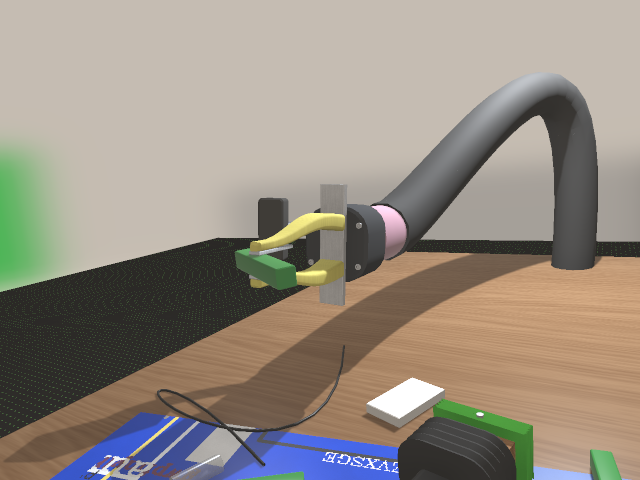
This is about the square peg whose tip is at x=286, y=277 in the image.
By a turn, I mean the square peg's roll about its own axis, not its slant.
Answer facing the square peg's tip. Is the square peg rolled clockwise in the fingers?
no

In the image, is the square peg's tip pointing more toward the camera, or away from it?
toward

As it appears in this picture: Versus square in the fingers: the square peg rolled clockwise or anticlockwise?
anticlockwise

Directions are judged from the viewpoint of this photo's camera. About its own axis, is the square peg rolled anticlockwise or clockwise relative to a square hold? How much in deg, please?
7° anticlockwise
